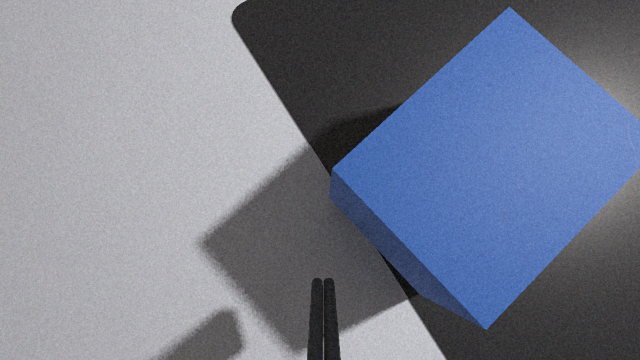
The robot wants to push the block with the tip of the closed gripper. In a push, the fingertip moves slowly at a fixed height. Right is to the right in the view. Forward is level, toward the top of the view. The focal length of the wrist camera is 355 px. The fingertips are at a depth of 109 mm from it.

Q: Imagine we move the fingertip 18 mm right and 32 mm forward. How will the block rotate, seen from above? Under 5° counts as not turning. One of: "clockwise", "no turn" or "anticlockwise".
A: clockwise

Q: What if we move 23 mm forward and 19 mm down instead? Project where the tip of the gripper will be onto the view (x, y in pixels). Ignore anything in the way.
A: [323, 231]

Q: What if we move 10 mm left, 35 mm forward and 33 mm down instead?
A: [298, 203]

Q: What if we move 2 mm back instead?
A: [323, 311]
